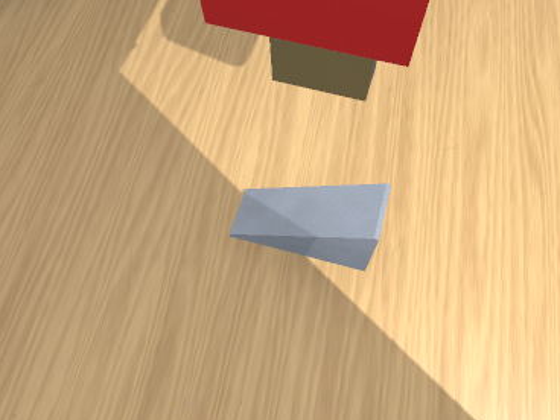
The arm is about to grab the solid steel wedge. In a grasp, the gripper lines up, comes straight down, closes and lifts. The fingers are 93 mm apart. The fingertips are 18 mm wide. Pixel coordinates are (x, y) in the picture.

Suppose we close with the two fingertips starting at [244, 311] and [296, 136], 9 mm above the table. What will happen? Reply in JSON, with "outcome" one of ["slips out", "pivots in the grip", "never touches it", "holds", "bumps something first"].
{"outcome": "holds"}
